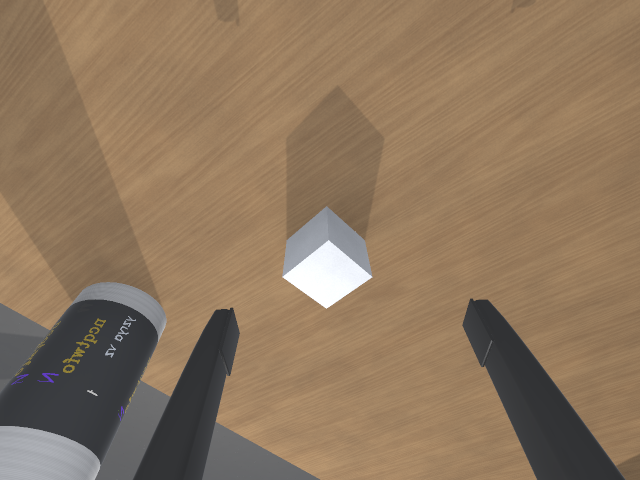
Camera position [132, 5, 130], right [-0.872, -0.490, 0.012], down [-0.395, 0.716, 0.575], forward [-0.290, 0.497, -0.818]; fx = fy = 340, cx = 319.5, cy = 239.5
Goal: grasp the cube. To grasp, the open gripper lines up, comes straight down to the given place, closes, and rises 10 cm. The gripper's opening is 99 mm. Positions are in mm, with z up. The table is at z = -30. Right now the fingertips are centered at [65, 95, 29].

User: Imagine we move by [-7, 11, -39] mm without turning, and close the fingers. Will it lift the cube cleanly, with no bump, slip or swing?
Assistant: No
